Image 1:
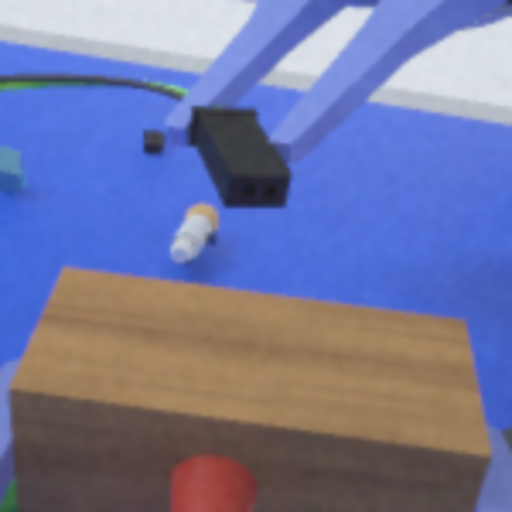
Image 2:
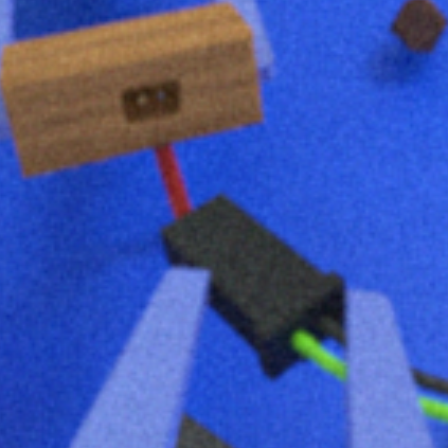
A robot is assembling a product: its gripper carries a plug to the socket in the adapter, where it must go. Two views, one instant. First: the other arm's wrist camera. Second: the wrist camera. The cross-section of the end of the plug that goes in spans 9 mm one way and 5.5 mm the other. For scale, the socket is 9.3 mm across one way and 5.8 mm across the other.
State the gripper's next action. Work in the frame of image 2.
Tilt the plug's tail end 20 deg to the left and 7 deg toward the viewer, pivoting on its tip. Roll it 5 deg clockwise, as seen from its tail end. Move the plug 2.1 mm toward the viewer. Then push it straight in.
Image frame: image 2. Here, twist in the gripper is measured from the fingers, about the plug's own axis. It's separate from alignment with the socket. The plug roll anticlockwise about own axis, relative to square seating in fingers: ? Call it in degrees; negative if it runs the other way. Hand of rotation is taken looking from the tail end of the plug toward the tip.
16
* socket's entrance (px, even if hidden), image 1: [235, 346]
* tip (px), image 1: [259, 191]
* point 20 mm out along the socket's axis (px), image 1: [252, 229]
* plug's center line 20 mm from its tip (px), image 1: [223, 127]
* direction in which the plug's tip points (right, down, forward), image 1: [0.26, 0.41, -0.87]
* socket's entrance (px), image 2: [152, 101]
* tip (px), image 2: [193, 226]
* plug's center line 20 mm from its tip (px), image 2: [301, 323]
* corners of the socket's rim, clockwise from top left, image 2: [119, 91], [179, 78], [184, 111], [126, 124]
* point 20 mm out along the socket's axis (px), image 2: [174, 163]
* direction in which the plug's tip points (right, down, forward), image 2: [-0.60, -0.29, 0.75]
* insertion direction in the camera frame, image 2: [-0.27, -0.33, 0.91]
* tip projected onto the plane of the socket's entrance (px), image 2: [154, 114]
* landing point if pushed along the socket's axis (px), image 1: [234, 361]
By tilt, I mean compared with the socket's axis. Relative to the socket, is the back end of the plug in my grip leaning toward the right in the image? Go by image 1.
No
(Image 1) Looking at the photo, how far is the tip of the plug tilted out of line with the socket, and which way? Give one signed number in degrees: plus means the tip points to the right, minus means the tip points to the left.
21°
